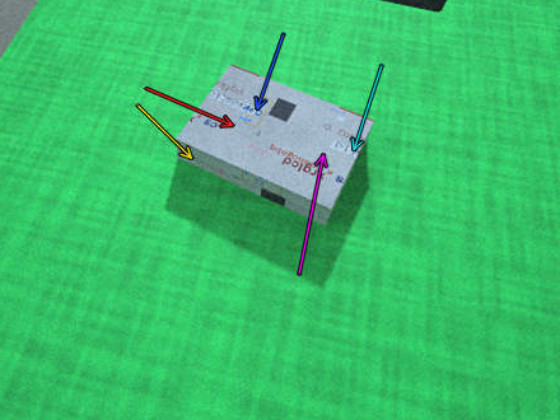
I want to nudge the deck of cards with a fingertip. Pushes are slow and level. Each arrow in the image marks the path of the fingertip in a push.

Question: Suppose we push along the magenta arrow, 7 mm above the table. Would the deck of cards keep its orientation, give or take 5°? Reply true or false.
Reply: false
